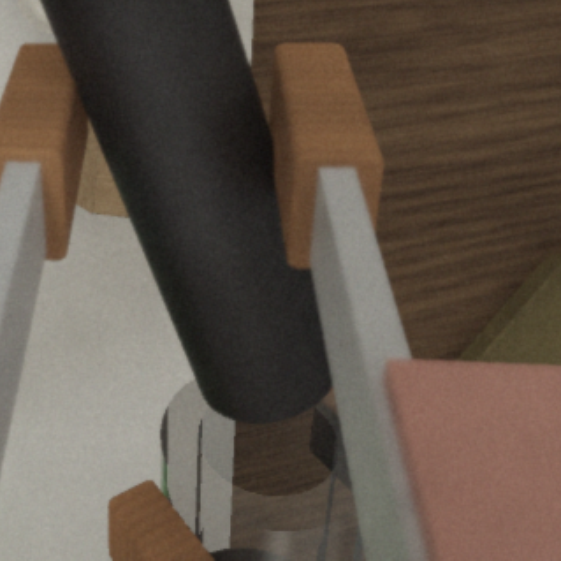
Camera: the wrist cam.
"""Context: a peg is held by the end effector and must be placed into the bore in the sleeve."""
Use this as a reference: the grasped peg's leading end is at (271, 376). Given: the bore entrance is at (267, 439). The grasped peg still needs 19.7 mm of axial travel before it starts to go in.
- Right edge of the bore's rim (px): (338, 450)
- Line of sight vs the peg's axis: 46°
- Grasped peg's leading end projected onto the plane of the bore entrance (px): (264, 468)
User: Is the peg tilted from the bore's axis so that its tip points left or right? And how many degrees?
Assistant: 18° right
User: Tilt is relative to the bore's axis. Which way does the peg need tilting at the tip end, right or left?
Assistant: Left
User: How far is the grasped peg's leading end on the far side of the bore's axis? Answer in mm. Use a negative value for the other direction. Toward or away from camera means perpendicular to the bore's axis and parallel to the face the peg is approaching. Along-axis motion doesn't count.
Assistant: -6
